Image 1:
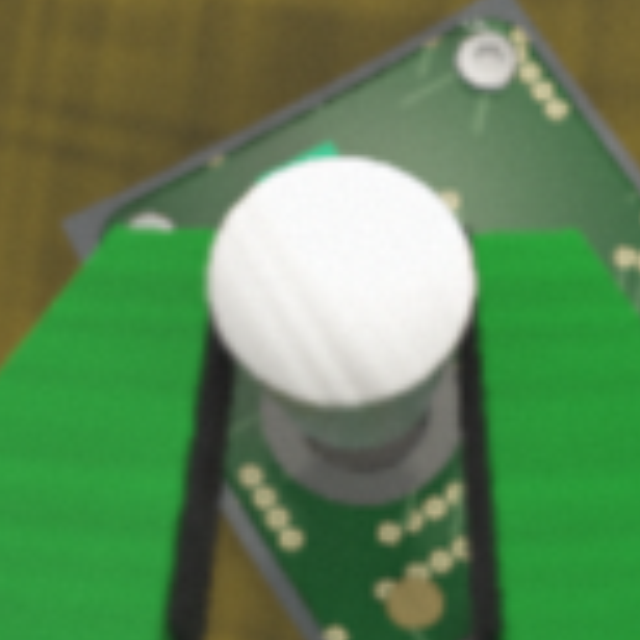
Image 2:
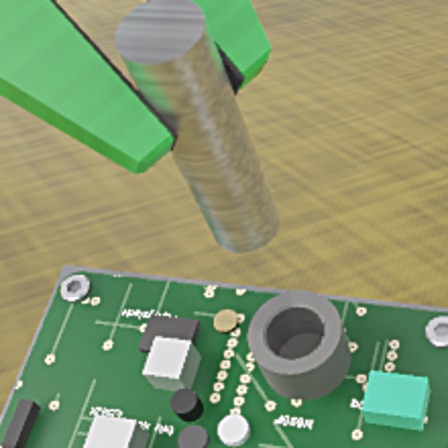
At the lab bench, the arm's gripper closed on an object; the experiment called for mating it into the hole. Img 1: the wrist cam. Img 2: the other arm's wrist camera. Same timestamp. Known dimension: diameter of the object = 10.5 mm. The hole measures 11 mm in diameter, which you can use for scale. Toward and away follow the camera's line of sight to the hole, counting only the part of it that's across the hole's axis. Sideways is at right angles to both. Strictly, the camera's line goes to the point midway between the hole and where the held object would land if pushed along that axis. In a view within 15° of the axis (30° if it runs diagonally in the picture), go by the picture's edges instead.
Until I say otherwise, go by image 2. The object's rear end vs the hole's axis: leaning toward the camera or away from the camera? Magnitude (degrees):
0°
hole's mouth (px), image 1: (362, 409)
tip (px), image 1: (354, 373)
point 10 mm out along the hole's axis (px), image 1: (360, 399)
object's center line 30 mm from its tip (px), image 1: (344, 306)
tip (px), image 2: (246, 224)
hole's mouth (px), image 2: (294, 331)
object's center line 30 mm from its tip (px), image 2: (180, 76)
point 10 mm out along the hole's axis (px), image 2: (282, 303)
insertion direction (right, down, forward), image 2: [0.14, 0.45, 0.88]
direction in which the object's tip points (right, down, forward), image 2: [0.14, 0.44, 0.88]
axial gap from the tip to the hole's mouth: 33.2 mm
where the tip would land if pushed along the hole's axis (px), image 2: (293, 330)
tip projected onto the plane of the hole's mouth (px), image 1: (362, 411)
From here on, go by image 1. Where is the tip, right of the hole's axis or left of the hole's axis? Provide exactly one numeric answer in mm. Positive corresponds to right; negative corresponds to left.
0.0
